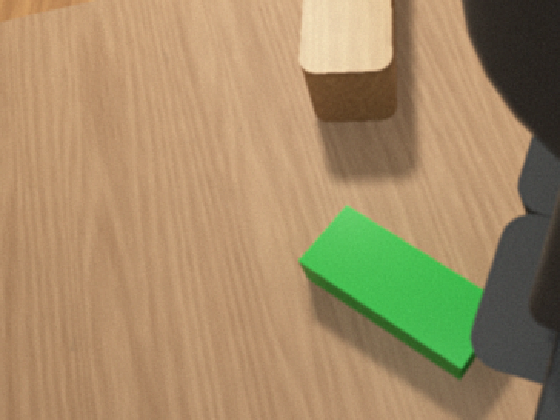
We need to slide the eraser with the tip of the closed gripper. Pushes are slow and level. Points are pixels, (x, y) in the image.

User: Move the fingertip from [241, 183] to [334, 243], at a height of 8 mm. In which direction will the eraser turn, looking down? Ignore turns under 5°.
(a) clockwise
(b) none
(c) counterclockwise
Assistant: b
